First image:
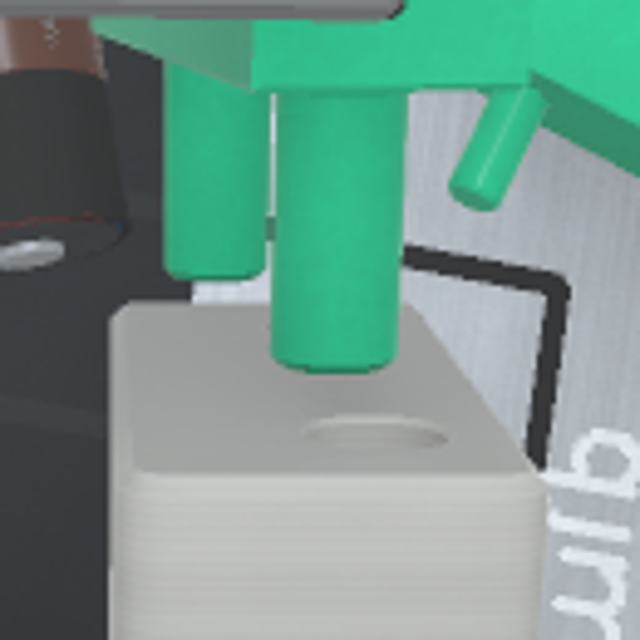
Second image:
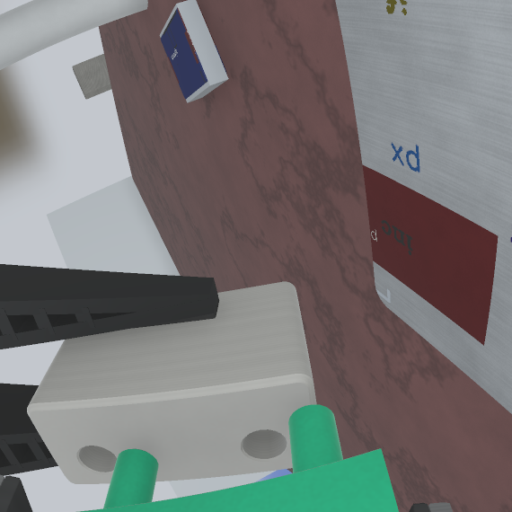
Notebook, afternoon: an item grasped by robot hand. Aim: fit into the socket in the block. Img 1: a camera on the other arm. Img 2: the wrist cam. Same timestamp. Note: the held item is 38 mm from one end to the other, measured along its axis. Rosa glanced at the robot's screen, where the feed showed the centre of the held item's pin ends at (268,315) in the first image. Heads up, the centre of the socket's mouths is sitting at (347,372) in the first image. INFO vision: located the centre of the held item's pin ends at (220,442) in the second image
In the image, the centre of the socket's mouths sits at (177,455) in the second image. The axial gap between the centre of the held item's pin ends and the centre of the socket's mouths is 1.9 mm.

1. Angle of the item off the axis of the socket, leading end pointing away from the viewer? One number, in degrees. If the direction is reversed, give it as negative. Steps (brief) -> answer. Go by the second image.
If it were straight, the item would be seen about 47° from end-on
It's seen about 47° from end-on
Its tail end leans 47 - 47 = 0°
=> 0
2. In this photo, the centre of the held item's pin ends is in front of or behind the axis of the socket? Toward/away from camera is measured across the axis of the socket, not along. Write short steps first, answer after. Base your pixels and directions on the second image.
The second image: leading end at (220,442), socket at (177,455)
The first image: leading end at (268,315), socket at (347,372)
Let g be the gap along the axis, d the offset away from the second image's camera, and s the offset to the right in the second image
s ≈ 7.0 mm
In the second image it looks -3.2 mm out along the axis: 0.75 g + 0.66 d - 0.04 s = -3.2
In the first image it looks -5.1 mm across the axis (right is positive): 0.98 d + 0.21 s = -5.1
Solving: g = 2.0 mm, d = -6.7 mm
=> in front
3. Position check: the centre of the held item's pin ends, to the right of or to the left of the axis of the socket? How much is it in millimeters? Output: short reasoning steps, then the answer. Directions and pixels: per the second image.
Leading end at (220,442), socket at (177,455)
Gap along the axis ≈ 1.9 mm
Pushed straight in, it lands at (220,434)
Its miss has a component of 40.7 px to the right
Scale that way ≈ 5.84 px/mm
Offset = 40.7 / 5.84 = 7.0 mm
=> right, 7.0 mm
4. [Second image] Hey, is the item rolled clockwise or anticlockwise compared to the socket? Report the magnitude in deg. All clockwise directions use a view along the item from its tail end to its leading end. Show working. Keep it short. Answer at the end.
Across its leading end, its midline runs from (121,463) to (332,412)
Matched to the socket, that would run from (113,451) to (335,426)
So it's rolled about 10° anticlockwise
=> anticlockwise, 10 degrees
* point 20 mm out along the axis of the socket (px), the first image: (359,30)
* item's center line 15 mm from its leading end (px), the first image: (274,73)
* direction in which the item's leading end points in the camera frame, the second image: [0.02, -0.40, 0.92]
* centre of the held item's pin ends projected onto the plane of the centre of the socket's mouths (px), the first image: (267,344)
